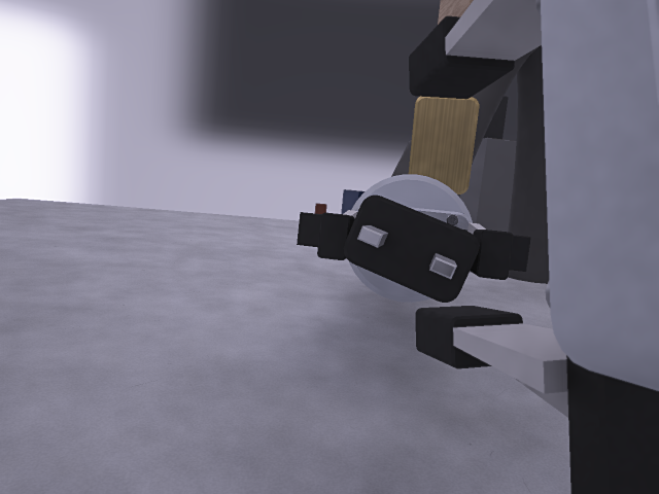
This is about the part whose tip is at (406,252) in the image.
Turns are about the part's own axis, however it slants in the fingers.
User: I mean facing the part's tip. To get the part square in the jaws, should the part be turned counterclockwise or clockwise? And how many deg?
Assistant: counterclockwise, 16°
